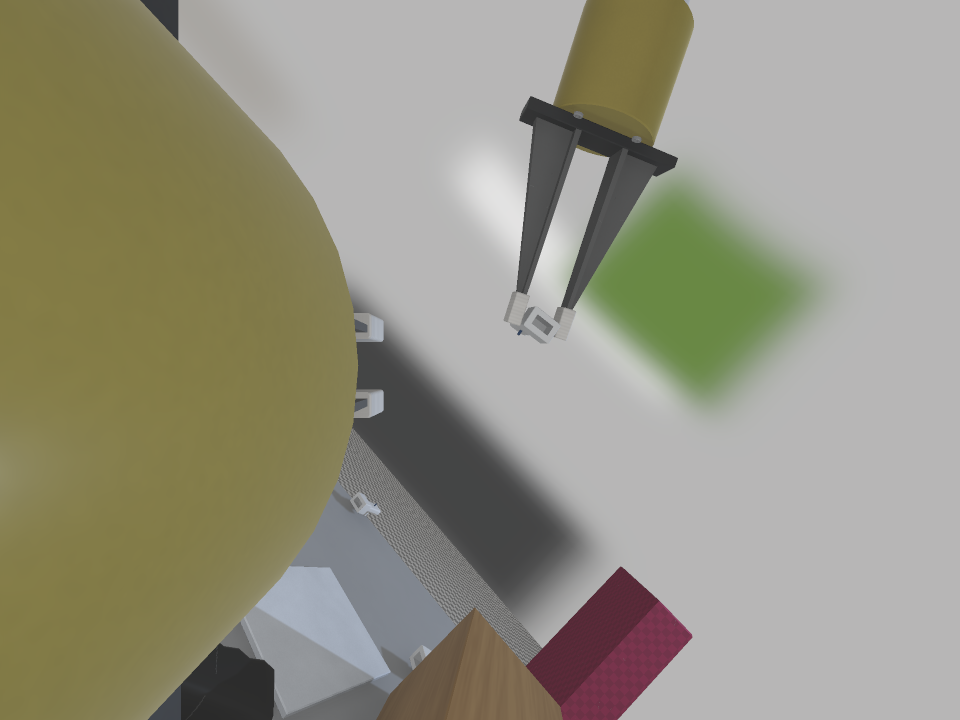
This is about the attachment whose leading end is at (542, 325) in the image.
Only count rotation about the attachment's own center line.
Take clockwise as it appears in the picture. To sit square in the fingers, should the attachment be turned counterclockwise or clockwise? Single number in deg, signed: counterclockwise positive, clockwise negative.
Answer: 18
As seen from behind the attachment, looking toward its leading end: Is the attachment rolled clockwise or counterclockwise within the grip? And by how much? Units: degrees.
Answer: Counterclockwise, 18 deg
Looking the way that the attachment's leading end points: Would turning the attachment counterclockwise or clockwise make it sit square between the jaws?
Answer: Clockwise
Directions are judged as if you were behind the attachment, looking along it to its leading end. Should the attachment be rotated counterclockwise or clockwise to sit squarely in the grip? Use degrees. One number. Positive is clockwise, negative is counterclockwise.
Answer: 18
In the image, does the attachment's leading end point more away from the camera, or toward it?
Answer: Toward
